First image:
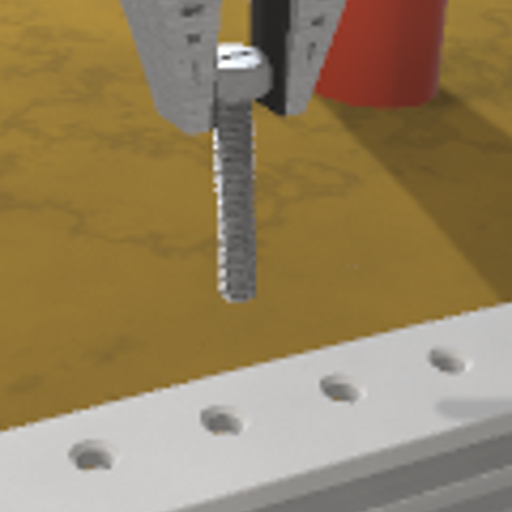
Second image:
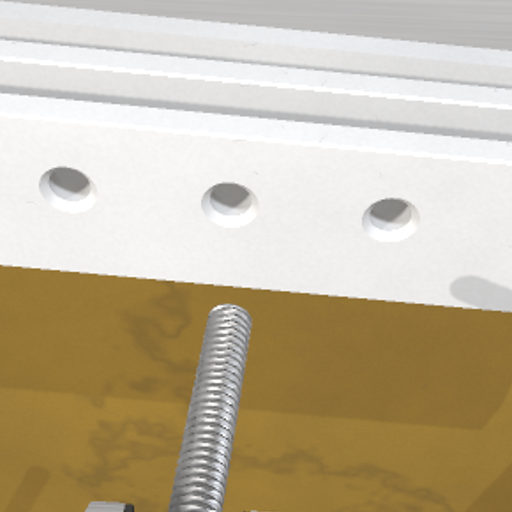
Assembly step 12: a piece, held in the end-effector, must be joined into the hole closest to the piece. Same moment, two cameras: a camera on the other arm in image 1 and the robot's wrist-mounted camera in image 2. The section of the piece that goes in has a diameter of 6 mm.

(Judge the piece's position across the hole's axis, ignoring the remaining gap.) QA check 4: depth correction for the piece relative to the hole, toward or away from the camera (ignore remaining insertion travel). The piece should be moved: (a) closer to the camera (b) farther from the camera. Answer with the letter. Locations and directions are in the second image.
b

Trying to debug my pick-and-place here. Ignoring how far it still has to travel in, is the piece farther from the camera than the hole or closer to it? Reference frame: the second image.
Closer

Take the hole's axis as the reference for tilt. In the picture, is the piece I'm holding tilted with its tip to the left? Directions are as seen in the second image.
No

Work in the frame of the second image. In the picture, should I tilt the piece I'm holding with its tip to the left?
Yes

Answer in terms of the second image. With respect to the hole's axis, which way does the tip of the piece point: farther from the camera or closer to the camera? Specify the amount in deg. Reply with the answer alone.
Farther, 3 deg
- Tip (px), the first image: (238, 294)
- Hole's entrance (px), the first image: (224, 419)
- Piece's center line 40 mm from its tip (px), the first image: (230, 61)
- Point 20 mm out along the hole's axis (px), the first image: (231, 322)
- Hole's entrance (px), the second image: (230, 205)
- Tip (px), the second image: (230, 318)
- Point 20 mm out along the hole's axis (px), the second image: (219, 301)
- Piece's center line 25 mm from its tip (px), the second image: (202, 474)
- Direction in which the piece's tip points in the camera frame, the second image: [0.11, -0.71, 0.69]
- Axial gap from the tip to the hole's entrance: 24 mm
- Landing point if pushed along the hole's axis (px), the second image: (241, 199)
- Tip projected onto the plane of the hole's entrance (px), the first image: (229, 413)

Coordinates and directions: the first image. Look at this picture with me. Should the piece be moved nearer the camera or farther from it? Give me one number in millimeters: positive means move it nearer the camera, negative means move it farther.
+2 mm

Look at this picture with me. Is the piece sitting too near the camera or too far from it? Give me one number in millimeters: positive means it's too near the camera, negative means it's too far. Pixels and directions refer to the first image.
-2 mm

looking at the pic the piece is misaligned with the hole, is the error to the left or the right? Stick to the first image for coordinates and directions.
to the right

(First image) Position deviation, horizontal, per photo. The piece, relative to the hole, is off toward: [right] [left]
Right
